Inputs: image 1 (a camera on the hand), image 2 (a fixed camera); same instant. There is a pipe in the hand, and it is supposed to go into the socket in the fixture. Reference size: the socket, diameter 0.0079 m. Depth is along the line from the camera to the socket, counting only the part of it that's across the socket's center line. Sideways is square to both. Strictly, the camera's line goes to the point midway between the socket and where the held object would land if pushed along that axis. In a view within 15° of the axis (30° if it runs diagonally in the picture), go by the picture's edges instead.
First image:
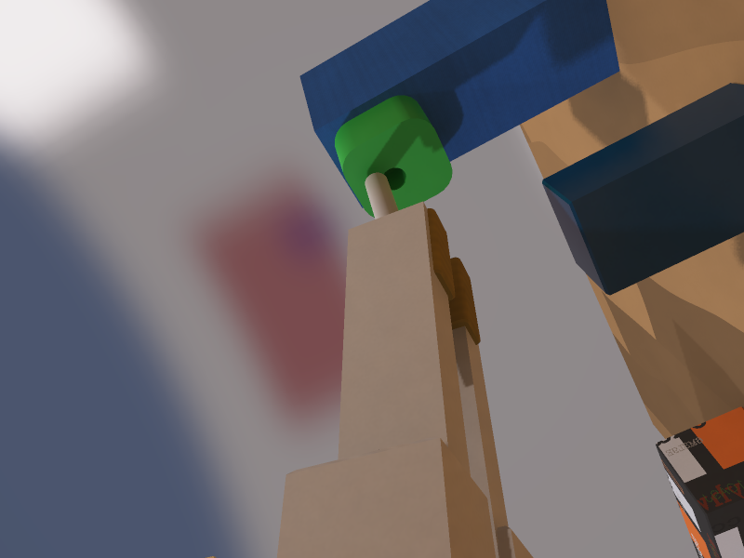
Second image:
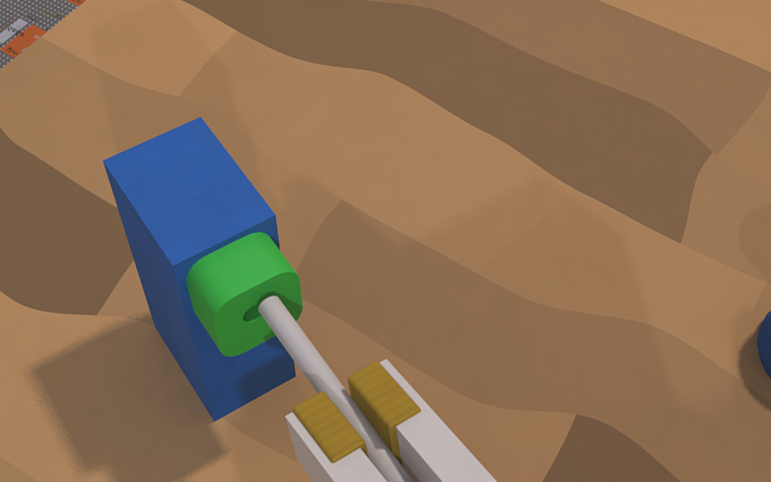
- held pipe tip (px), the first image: [376, 182]
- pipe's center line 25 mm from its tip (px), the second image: [312, 365]
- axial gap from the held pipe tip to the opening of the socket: 2.9 mm
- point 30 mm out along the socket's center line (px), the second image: [306, 386]
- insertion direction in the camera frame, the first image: [-0.19, -0.62, 0.76]
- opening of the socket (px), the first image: [394, 179]
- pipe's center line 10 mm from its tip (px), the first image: [382, 200]
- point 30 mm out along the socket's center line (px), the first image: [417, 233]

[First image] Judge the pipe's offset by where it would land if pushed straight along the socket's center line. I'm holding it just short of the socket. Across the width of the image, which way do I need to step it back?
To the right.
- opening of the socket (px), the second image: [254, 313]
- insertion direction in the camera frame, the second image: [-0.55, -0.67, 0.50]

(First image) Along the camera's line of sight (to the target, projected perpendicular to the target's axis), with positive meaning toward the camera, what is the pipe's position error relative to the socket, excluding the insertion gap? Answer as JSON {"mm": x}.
{"mm": 3.2}

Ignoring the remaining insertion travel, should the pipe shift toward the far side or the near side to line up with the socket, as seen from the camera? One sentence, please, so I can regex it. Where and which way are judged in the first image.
It should shift toward the far side.
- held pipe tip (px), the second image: [268, 304]
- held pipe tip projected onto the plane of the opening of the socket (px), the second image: [263, 297]
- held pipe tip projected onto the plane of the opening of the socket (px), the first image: [374, 178]
